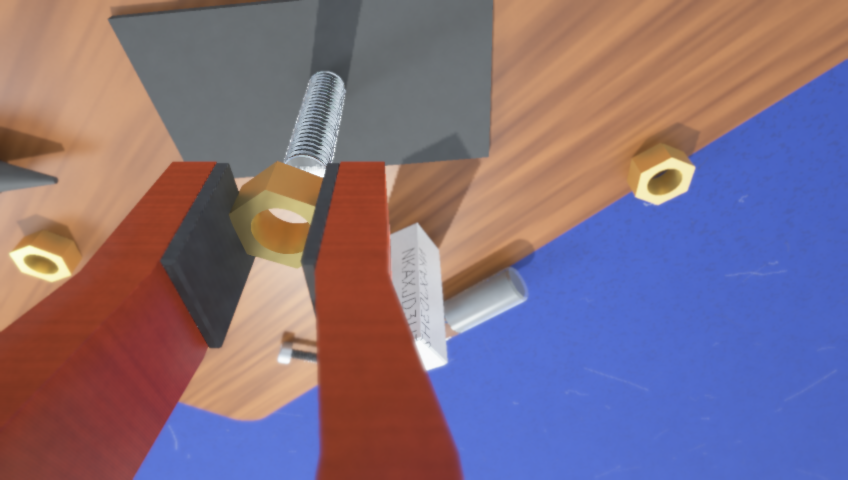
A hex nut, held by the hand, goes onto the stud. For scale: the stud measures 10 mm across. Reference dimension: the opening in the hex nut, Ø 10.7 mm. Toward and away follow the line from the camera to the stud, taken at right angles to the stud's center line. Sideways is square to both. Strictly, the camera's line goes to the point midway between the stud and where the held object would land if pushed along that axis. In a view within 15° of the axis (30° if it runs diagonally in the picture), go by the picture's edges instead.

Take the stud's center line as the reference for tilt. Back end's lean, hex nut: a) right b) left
b
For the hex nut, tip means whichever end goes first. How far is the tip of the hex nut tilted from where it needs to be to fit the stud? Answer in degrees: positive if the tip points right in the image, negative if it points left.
+2°
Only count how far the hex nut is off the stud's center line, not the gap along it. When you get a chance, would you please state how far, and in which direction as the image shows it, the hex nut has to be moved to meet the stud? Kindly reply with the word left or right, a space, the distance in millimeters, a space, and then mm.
right 1 mm
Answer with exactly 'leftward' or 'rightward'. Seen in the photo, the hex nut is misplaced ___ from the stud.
leftward
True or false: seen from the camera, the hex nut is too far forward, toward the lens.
True
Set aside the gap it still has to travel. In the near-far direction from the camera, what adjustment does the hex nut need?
Move it farther from the camera.
